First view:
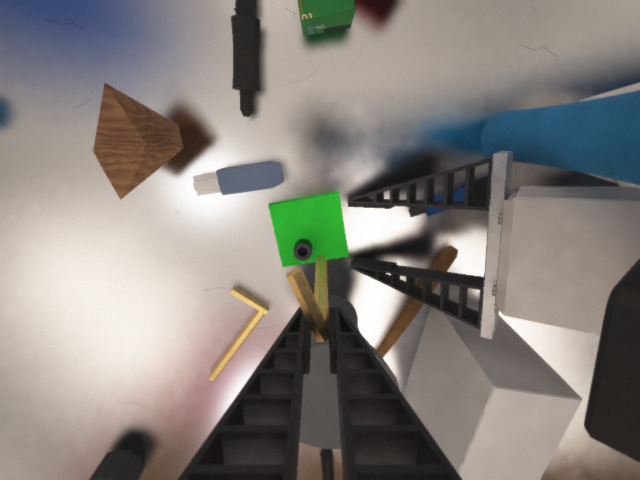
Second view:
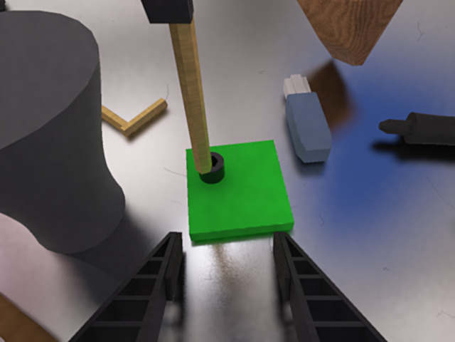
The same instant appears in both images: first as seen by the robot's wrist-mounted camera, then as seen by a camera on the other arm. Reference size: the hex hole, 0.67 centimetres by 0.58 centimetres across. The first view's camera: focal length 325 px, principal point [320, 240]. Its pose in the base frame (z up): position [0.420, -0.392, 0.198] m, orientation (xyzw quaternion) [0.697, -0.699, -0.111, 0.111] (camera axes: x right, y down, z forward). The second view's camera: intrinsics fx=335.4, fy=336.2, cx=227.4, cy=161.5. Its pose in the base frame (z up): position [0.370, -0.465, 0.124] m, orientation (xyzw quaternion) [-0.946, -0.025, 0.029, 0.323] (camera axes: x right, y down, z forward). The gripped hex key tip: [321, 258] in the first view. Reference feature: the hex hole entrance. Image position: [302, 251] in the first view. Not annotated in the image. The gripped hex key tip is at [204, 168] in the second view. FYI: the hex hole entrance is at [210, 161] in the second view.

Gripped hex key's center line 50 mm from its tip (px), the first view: [321, 302]
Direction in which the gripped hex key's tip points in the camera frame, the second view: [0.04, 0.62, 0.79]
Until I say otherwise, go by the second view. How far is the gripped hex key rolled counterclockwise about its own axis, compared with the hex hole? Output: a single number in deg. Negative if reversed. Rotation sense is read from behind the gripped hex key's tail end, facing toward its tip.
+12
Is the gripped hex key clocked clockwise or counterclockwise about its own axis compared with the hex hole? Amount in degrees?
Counterclockwise, 12 deg
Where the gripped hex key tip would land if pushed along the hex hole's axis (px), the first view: [321, 252]
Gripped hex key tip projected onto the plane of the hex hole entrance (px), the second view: [206, 183]
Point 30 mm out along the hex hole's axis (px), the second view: [203, 107]
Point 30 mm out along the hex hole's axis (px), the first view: [299, 272]
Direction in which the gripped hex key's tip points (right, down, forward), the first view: [0.01, -0.31, 0.95]
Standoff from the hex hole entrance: 10.4 mm
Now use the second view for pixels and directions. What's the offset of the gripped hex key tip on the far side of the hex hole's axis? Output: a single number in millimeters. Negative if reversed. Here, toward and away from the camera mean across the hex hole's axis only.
-10.8
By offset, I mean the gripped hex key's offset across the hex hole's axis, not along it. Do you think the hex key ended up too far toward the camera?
Yes
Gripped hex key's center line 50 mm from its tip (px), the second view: [185, 48]
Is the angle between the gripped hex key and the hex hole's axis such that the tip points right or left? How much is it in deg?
0 deg
